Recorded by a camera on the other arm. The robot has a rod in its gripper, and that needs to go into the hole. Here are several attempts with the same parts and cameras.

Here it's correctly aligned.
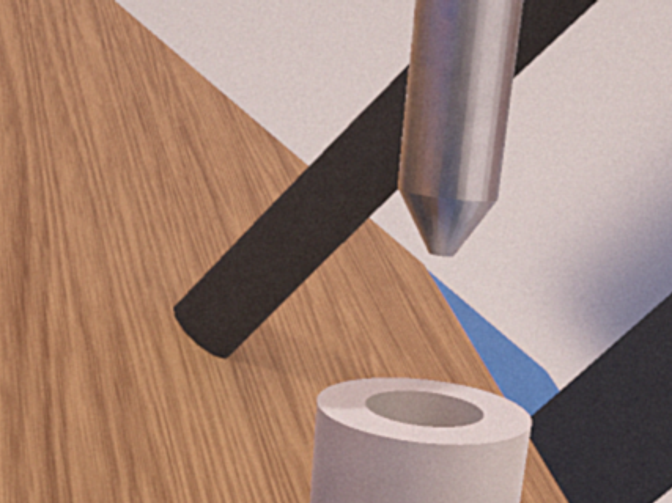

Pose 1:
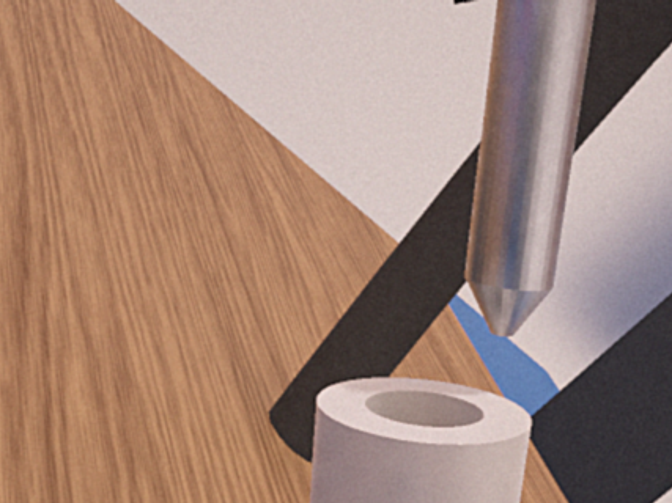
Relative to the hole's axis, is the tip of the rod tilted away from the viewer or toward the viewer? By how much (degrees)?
0 degrees
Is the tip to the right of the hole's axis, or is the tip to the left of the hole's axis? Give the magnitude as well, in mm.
right, 5 mm

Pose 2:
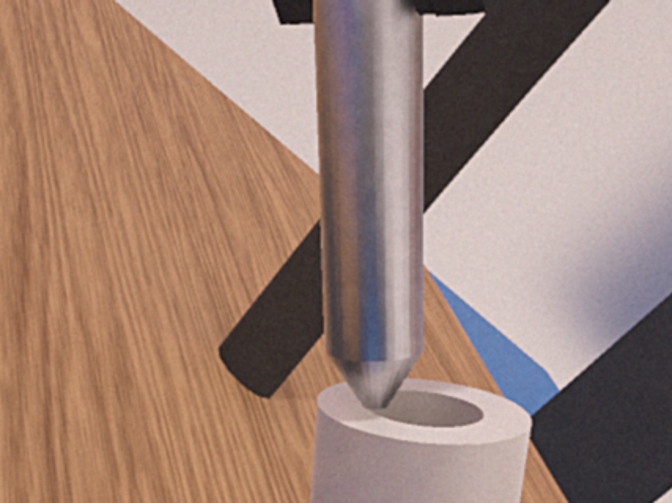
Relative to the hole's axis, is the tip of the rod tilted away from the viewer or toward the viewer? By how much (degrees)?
0 degrees
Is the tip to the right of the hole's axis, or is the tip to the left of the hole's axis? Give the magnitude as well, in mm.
left, 4 mm

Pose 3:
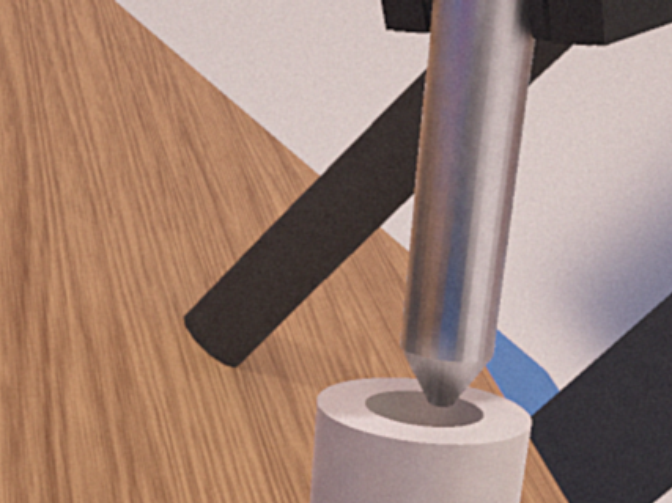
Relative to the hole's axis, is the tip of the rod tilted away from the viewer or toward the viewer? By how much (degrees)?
0 degrees
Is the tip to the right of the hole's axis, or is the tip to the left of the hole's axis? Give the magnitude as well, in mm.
right, 1 mm

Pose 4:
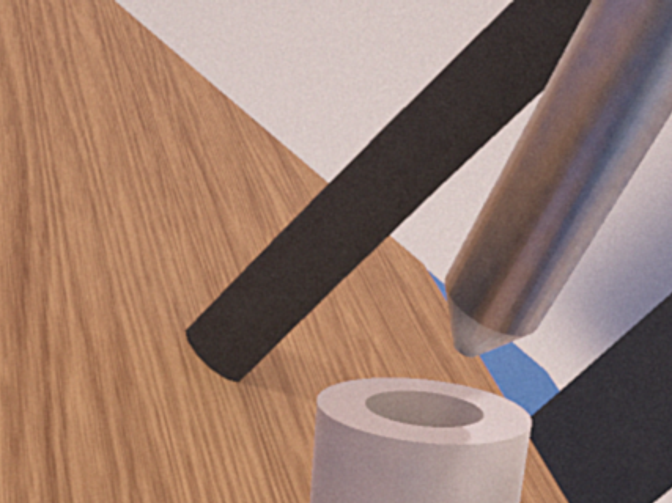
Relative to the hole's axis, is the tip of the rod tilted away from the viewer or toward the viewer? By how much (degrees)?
away, 20 degrees
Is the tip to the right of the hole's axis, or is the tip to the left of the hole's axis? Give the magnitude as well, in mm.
right, 2 mm

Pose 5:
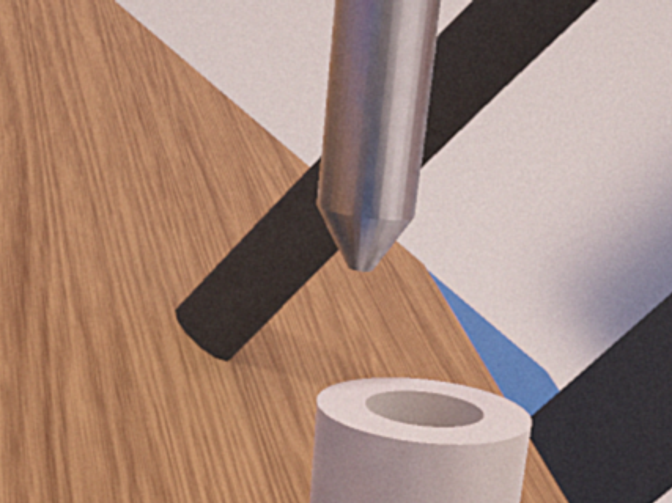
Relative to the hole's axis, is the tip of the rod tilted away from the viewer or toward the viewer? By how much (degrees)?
away, 2 degrees
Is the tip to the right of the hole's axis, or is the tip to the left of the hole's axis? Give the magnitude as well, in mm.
left, 6 mm

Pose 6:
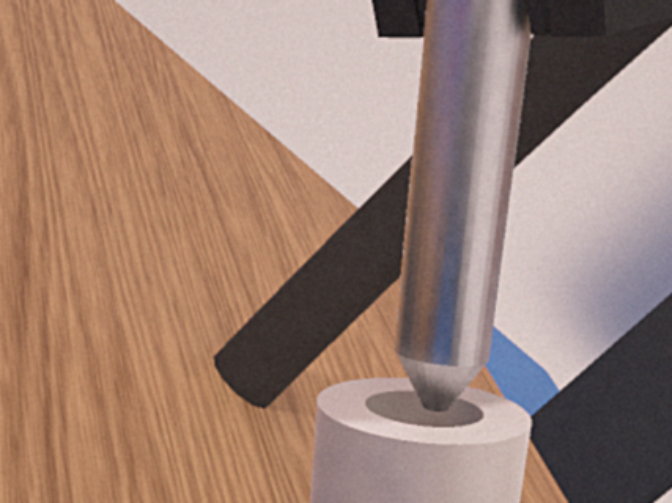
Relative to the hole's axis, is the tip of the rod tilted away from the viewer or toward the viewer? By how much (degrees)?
0 degrees
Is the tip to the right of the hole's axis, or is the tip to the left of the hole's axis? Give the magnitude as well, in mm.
right, 1 mm

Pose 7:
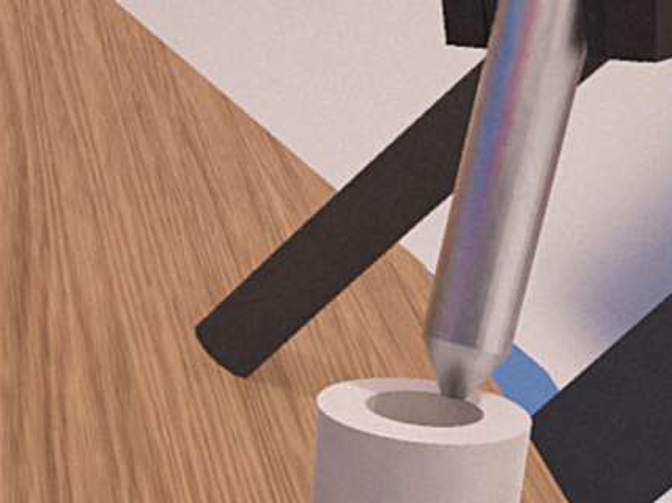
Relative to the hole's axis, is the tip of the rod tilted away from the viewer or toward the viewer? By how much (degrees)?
toward, 10 degrees
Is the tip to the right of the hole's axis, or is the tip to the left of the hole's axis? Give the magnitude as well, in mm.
right, 2 mm
